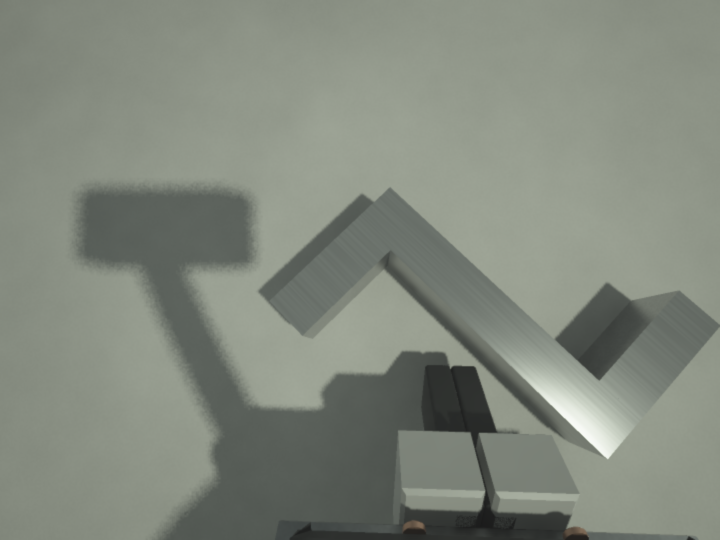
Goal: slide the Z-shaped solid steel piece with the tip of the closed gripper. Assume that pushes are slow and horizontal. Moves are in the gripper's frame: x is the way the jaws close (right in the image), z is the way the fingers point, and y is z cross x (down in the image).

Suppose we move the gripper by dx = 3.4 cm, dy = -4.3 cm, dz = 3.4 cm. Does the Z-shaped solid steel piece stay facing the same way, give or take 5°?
No

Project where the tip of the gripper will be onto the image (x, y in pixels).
[536, 236]

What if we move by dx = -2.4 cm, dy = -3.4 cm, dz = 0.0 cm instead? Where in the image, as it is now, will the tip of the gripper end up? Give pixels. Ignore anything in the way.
[380, 299]

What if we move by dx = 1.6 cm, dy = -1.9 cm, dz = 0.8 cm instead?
[494, 326]

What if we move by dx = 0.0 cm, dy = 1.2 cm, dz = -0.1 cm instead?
[443, 413]

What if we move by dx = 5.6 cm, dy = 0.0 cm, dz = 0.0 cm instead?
[608, 389]

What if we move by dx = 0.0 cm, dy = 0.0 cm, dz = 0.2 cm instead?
[446, 381]
